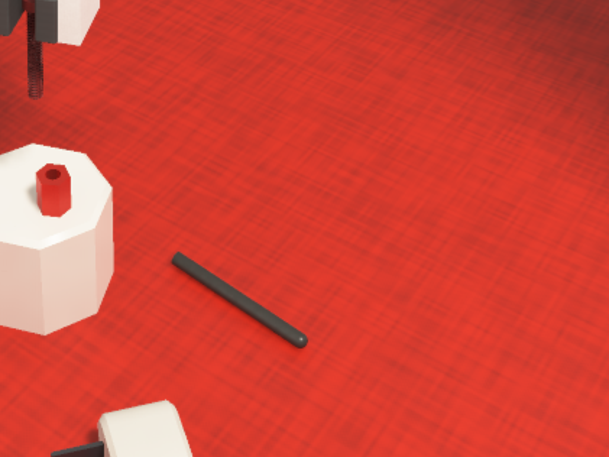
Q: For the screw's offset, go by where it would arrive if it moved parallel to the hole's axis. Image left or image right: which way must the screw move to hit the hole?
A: Image right
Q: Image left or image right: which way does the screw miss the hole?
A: Image left
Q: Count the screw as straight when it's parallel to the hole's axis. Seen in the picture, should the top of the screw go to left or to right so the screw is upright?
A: left
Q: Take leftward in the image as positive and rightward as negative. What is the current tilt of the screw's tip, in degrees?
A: 2°
